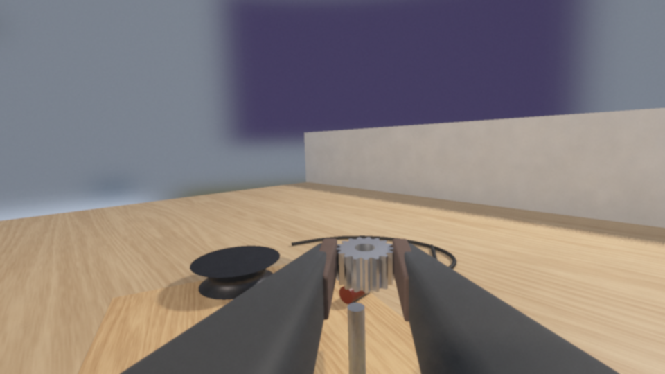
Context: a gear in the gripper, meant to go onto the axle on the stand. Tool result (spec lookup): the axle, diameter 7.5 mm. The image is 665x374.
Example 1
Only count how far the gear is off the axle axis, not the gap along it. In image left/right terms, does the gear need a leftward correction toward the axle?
Yes
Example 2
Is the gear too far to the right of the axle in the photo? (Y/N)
Y
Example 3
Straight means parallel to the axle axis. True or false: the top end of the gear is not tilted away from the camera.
True
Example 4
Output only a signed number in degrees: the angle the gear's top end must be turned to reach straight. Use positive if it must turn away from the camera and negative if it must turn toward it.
3
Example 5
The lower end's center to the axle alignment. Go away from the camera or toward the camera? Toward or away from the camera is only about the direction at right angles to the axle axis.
away
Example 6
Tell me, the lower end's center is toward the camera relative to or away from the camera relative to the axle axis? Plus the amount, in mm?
toward, 12.3 mm
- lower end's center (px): [365, 278]
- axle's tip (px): [356, 307]
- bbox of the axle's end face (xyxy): [347, 302, 364, 311]
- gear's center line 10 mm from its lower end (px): [364, 253]
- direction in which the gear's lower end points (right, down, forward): [0.03, 0.99, 0.17]
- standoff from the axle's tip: 18.4 mm
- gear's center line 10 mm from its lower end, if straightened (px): [364, 252]
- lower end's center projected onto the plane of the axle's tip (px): [366, 323]
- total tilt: 3 degrees
